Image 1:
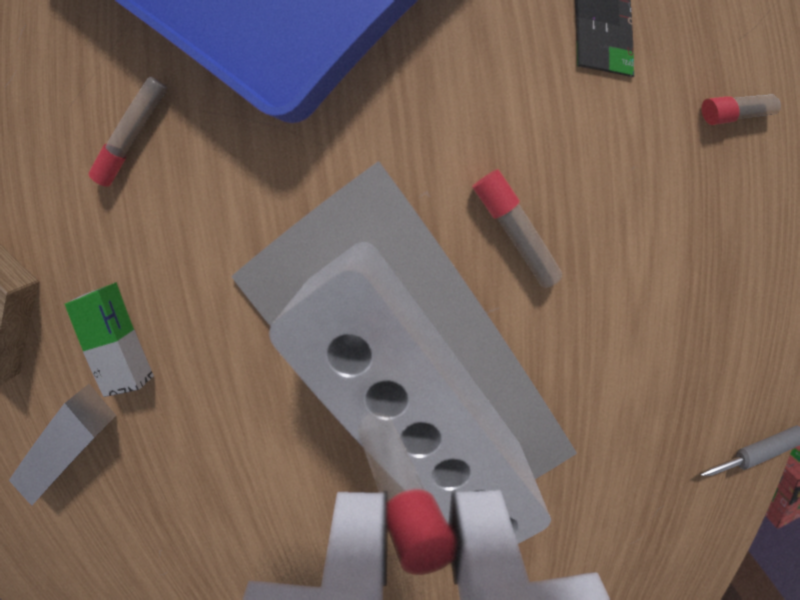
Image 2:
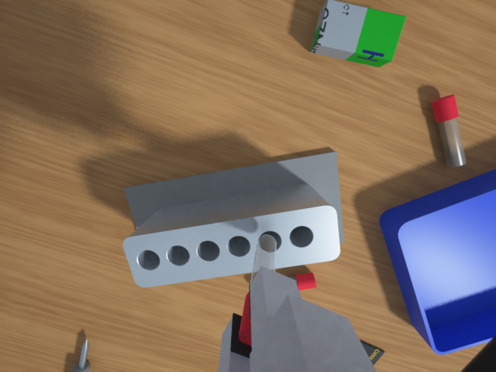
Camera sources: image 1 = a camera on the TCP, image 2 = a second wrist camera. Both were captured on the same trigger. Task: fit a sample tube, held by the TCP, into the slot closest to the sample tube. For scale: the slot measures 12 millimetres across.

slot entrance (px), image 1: (386, 400)
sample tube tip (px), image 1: (375, 426)
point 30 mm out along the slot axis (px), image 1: (383, 467)
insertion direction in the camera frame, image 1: [-0.01, -0.28, 0.96]
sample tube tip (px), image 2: (267, 241)
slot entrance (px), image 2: (269, 241)
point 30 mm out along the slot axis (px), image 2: (275, 278)
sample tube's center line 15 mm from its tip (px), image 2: (264, 264)
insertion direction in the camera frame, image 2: [0.02, -0.24, 0.97]
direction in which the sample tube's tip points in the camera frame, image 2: [0.15, -0.45, 0.88]
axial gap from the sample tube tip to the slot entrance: 7.6 mm
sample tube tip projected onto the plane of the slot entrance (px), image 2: (266, 234)
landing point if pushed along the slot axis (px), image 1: (376, 411)
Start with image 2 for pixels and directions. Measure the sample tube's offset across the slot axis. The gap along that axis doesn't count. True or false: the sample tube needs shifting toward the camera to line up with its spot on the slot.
False
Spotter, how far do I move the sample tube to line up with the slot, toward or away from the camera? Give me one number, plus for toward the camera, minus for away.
-4.5 mm
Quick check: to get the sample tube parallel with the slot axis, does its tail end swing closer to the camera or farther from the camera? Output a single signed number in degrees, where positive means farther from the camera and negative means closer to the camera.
-12
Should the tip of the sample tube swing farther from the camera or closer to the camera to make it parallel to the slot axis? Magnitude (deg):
farther, 12°
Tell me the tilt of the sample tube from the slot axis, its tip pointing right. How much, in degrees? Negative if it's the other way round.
10
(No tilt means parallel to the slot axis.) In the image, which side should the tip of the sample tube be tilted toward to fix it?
Left
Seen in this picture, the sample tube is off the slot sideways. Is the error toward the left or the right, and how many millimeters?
Toward the left, 1.4 mm
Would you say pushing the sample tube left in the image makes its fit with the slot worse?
Yes
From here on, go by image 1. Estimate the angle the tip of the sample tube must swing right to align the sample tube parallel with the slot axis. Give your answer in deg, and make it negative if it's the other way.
15
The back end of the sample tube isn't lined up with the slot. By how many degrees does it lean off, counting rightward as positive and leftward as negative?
+15°
